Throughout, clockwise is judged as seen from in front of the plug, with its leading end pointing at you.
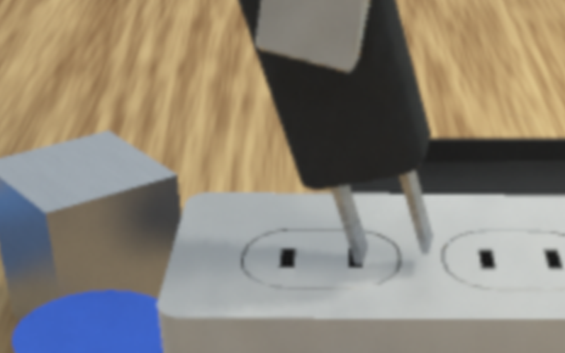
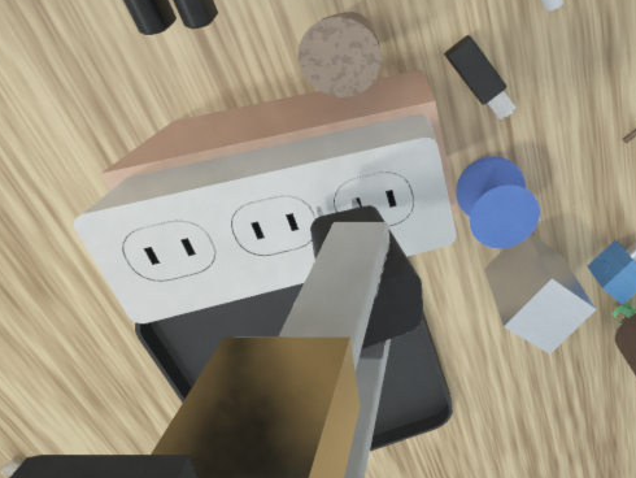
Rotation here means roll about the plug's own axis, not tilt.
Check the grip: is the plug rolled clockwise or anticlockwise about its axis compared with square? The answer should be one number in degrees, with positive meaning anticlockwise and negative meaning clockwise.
1
